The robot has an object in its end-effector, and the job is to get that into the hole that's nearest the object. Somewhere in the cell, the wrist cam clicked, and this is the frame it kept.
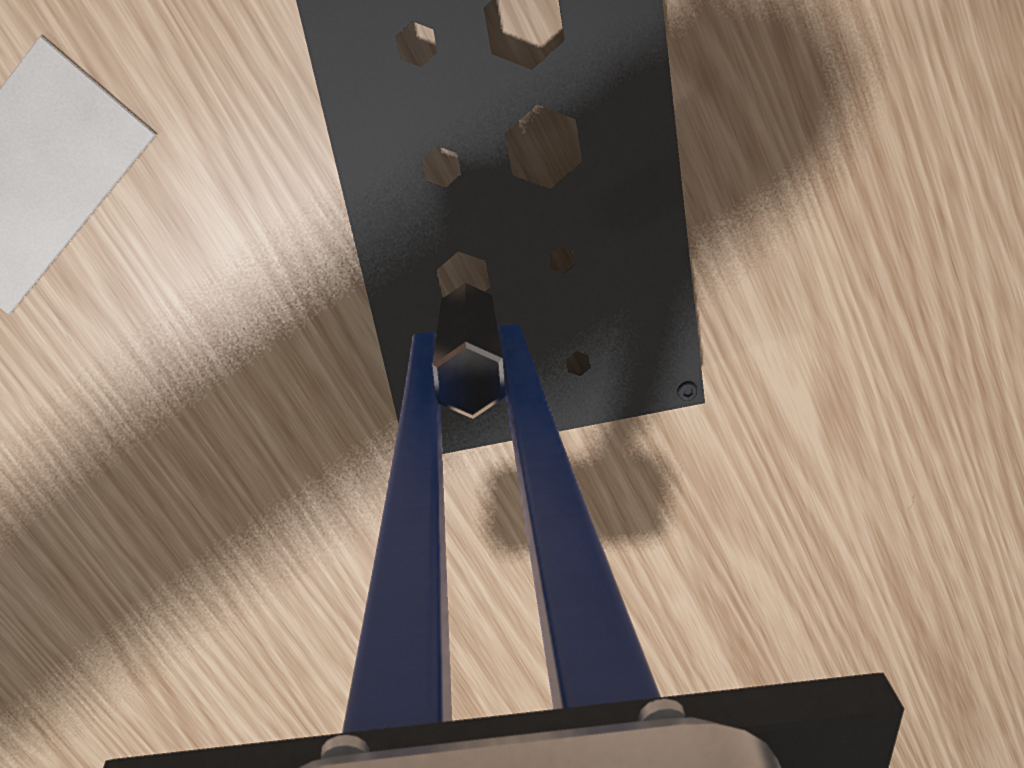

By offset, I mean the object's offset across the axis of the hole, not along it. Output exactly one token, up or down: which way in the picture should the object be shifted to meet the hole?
up

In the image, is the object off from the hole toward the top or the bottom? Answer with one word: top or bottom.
bottom

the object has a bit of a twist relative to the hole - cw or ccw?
cw

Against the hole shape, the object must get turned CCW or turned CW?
CCW

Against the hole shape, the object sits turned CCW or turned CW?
CW

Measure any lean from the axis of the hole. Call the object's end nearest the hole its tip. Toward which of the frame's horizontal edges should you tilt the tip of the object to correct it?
Toward the top edge
